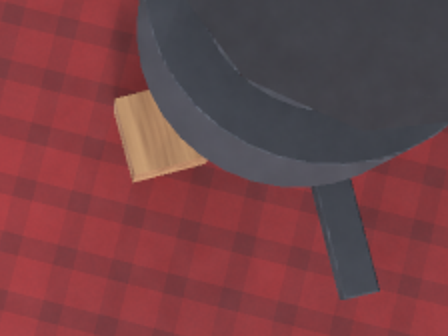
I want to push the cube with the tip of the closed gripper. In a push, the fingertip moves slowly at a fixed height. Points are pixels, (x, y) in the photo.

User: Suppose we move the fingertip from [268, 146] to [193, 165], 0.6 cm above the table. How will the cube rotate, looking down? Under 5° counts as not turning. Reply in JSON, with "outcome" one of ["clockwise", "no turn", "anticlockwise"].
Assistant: {"outcome": "clockwise"}

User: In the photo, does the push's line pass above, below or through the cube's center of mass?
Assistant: Below it

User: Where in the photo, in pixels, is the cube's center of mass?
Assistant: [161, 132]

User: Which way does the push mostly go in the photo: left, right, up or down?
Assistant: left
